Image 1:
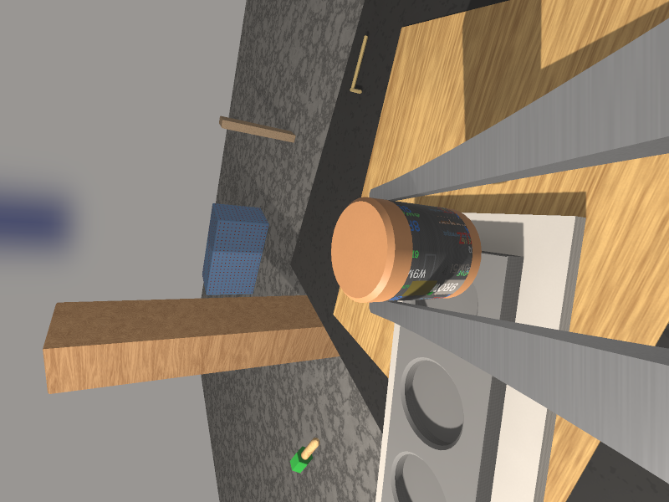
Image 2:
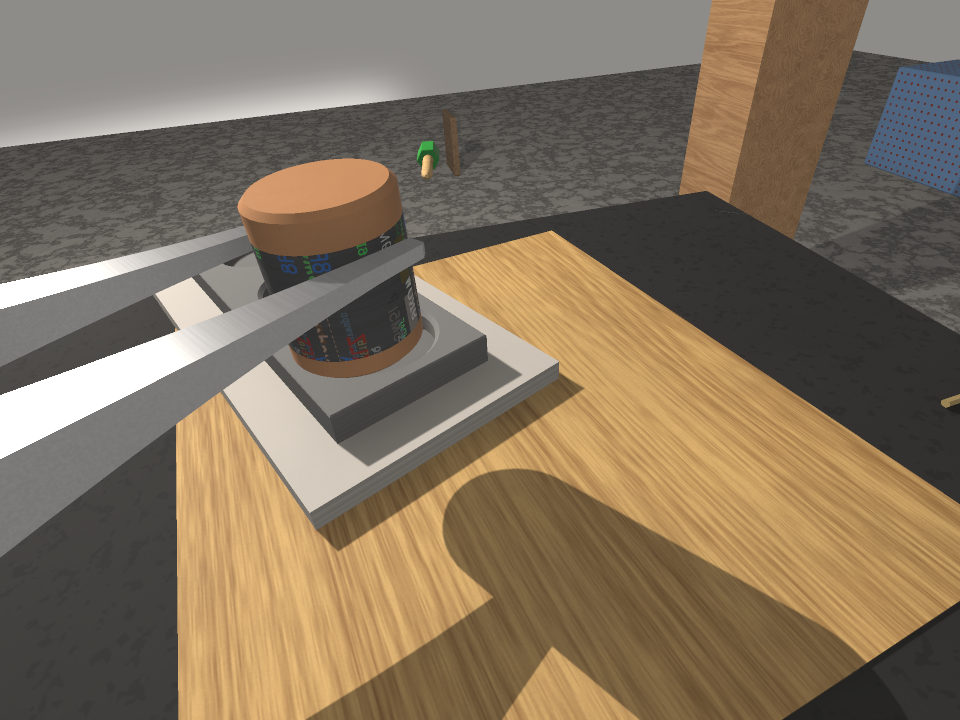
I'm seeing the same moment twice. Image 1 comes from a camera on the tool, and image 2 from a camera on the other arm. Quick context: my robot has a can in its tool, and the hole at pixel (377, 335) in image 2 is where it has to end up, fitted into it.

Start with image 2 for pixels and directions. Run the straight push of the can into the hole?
No. Shift the can 7.2 mm right and 36.5 mm away from the camera. Then guide it straight in.
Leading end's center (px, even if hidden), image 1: (444, 253)
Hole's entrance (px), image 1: (440, 300)
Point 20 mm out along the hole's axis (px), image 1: (415, 301)
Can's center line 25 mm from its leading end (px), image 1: (408, 251)
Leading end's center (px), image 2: (359, 339)
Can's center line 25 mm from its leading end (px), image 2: (342, 276)
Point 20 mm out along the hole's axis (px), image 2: (369, 295)
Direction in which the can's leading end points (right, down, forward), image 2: [0.09, 0.78, 0.62]
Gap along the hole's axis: 24.0 mm
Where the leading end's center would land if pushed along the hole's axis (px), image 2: (371, 391)
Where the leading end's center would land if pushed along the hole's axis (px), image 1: (476, 254)
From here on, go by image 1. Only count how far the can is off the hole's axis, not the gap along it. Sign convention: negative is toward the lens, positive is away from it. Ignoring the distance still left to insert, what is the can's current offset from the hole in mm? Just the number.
-26.7
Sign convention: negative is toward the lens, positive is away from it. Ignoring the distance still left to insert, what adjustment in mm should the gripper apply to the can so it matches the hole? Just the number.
26.7
